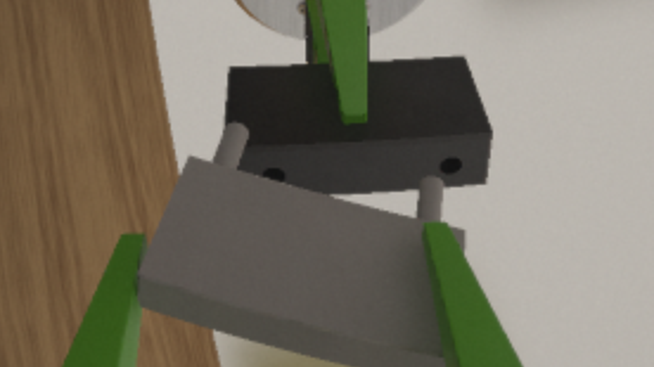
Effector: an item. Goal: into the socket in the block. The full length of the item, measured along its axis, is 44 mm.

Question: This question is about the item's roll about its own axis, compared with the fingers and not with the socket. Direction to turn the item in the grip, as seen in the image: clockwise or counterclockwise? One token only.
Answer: counterclockwise

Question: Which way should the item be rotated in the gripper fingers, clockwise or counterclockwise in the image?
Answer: Counterclockwise

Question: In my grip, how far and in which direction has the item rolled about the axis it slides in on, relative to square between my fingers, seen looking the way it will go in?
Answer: 13° clockwise

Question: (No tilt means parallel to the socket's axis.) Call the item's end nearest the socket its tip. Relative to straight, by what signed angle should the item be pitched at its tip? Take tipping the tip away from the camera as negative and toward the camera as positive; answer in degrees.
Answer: -2°

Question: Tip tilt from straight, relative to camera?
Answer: 2° toward the camera.

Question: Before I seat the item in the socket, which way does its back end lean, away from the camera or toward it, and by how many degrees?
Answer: Away from the camera, by 2 degrees.

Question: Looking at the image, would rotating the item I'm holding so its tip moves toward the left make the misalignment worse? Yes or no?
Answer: No

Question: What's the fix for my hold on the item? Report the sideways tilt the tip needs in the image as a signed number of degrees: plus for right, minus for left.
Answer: -13°

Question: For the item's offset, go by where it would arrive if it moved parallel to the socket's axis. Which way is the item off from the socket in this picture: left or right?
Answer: left

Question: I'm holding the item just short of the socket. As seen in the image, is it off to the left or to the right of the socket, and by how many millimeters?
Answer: To the left, 5.5 mm

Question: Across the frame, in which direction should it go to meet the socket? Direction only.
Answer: right

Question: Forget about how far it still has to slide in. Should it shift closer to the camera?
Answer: No

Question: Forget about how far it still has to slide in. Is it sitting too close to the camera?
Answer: Yes

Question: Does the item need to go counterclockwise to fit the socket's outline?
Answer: Yes

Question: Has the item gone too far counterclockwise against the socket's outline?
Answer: No

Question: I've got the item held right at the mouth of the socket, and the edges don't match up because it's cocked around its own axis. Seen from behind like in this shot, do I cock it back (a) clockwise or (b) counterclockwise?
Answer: b
